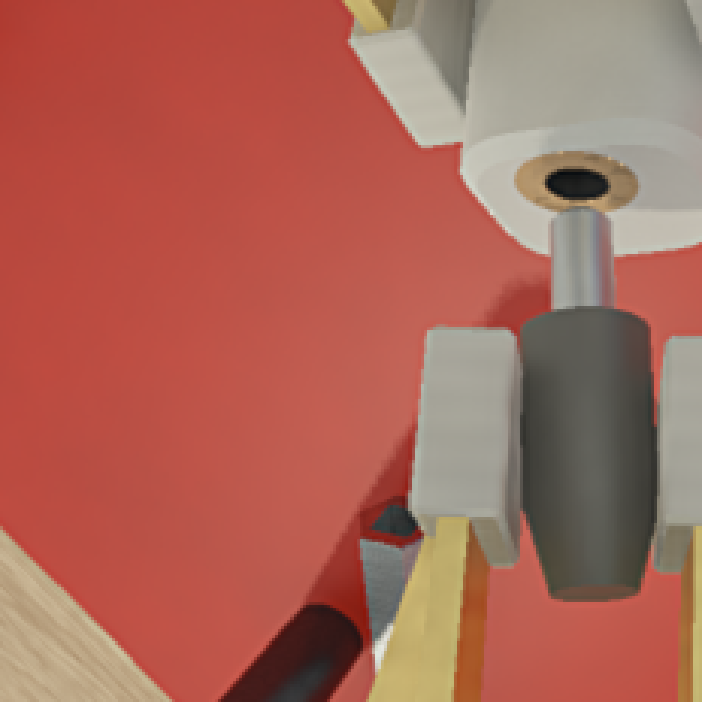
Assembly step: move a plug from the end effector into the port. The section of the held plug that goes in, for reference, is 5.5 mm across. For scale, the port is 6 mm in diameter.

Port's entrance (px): [577, 184]
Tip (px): [580, 216]
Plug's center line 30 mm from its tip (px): [593, 555]
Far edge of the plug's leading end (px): [579, 227]
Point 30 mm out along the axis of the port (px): [559, 509]
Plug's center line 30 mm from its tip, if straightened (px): [562, 555]
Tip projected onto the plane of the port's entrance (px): [582, 173]
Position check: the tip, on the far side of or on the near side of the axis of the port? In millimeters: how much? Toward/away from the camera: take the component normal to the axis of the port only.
Near side, 1.9 mm
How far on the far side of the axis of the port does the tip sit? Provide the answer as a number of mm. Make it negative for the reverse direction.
-1.9
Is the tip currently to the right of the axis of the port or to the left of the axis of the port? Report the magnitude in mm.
Right, 0.4 mm
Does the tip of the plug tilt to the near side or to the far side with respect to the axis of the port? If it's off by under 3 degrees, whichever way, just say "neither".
neither
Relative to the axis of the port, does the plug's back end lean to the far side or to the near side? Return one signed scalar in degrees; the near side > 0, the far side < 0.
1
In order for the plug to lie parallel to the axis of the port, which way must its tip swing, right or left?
Right
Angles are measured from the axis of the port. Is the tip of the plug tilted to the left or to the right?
The tip is tilted to the left.
